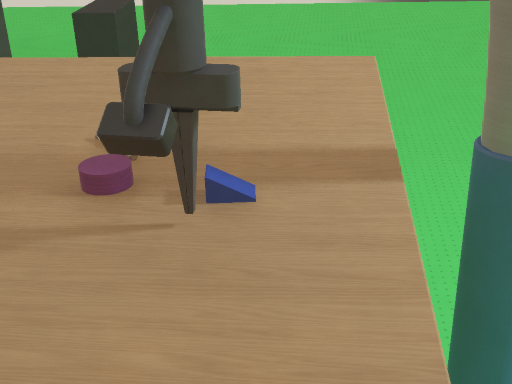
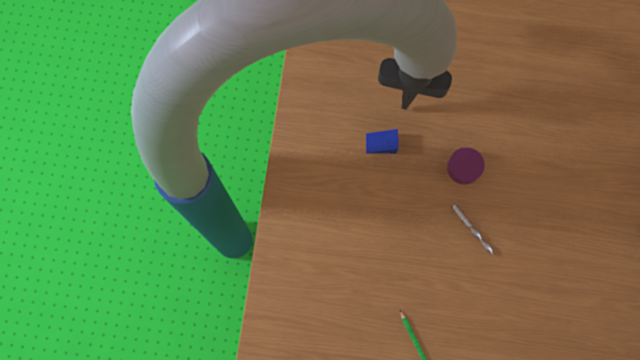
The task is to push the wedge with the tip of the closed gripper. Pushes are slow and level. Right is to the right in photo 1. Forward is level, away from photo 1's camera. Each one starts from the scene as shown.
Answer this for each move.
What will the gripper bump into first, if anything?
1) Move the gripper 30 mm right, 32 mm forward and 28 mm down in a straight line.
The table
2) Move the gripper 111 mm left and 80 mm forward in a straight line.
The cylinder
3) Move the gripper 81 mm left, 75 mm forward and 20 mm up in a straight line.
Nothing
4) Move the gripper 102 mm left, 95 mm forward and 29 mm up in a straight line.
Nothing
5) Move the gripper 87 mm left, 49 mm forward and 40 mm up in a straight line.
Nothing
